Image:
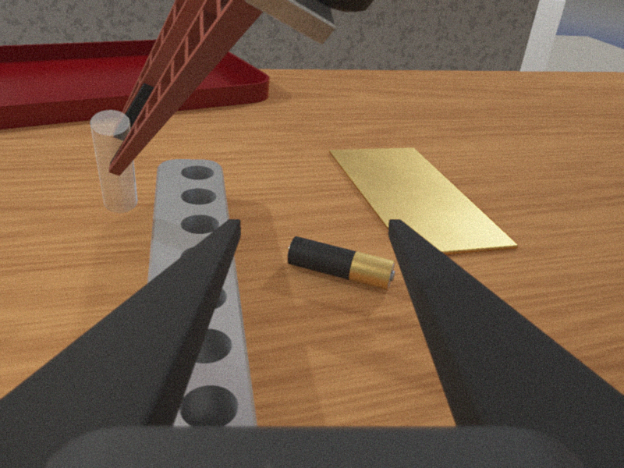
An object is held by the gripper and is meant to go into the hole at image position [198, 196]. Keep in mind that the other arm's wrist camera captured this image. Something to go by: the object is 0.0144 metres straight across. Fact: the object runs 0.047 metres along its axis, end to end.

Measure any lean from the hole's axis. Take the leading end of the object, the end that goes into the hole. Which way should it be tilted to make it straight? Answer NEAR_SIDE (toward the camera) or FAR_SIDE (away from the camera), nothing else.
NEAR_SIDE
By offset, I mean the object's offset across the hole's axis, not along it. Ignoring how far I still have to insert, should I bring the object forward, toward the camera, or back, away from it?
I should bring it back.
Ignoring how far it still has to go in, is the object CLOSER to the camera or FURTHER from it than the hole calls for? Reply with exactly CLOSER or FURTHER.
CLOSER
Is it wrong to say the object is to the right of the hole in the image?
Yes
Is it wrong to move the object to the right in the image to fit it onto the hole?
No
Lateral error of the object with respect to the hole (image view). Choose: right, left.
Left
